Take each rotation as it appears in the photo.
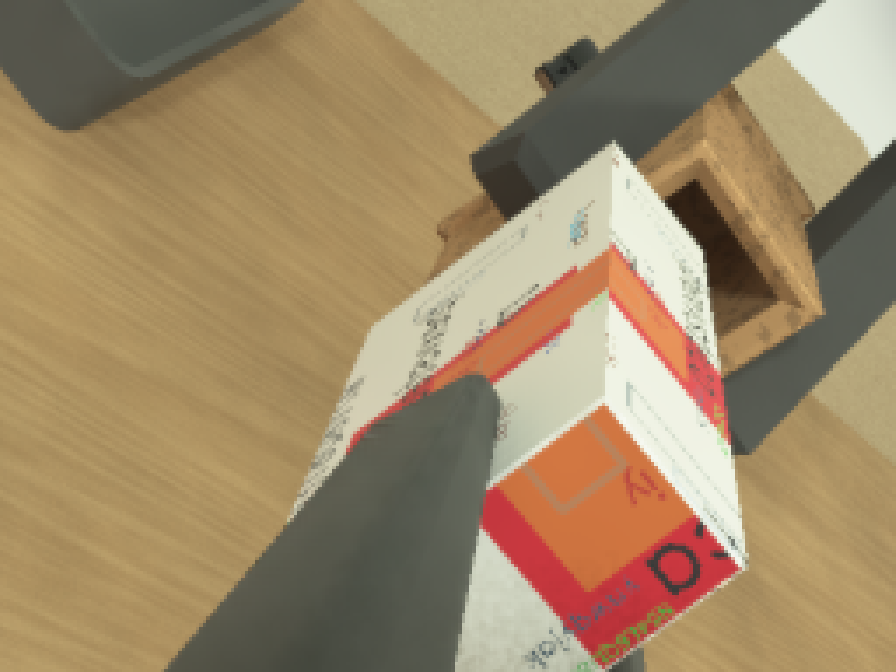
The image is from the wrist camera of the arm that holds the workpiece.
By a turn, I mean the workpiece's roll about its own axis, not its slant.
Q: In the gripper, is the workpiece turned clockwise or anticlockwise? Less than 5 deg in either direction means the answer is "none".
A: Anticlockwise
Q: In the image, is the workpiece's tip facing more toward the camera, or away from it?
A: Away
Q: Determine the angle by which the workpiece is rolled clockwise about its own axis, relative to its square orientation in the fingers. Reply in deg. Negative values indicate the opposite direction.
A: -9
